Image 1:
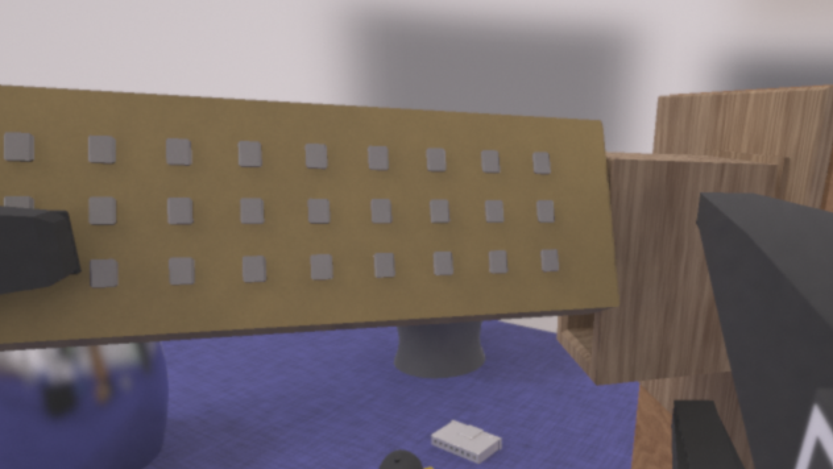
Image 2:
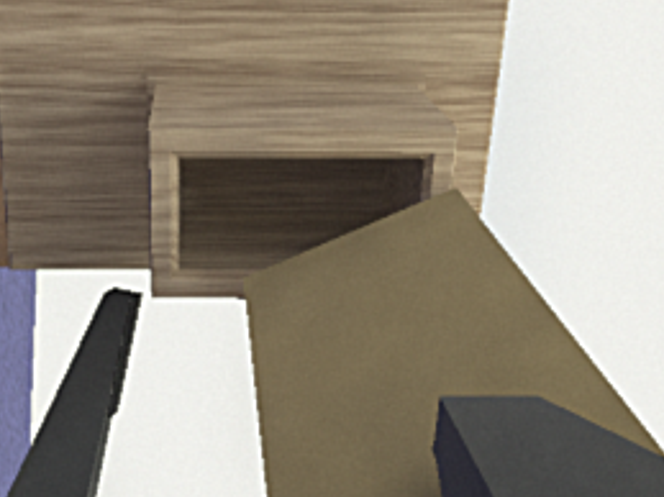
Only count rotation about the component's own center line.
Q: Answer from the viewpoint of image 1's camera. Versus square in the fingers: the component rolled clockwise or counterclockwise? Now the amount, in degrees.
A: 24° counterclockwise
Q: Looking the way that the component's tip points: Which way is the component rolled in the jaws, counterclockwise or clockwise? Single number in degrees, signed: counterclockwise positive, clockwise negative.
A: 24
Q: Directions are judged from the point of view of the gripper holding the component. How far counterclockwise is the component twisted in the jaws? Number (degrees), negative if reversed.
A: 24
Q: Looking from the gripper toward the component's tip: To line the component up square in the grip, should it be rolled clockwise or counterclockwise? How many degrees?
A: 24° clockwise
